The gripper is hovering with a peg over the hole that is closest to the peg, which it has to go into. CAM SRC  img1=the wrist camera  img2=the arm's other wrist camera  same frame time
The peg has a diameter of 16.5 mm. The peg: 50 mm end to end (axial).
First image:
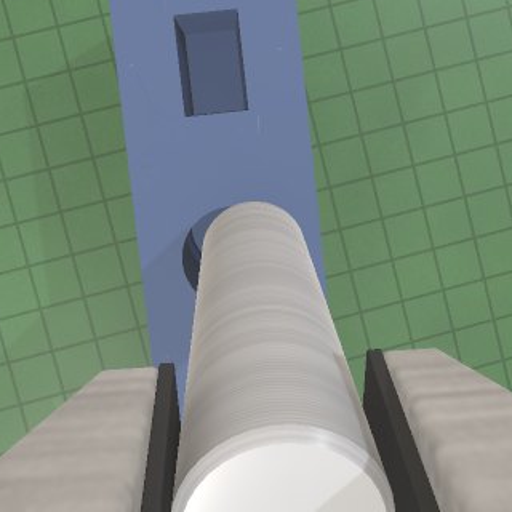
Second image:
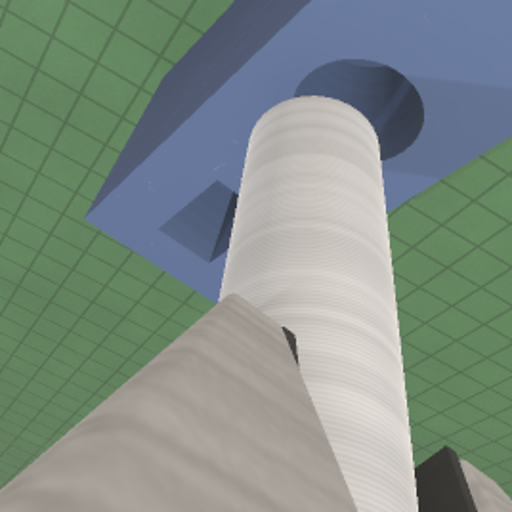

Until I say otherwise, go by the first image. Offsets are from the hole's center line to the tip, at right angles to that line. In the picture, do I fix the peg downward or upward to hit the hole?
Fix it downward in the picture.
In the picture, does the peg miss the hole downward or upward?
It misses upward in the picture.
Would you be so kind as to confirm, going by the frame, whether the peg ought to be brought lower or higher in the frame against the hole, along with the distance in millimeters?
Lower, 3.5 mm
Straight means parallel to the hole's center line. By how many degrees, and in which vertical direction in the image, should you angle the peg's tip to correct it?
9° down
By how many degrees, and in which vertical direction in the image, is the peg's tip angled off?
9° up
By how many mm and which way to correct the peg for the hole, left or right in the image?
3.3 mm left
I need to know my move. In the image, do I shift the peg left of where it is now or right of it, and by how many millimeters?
Left of it, 3.3 mm
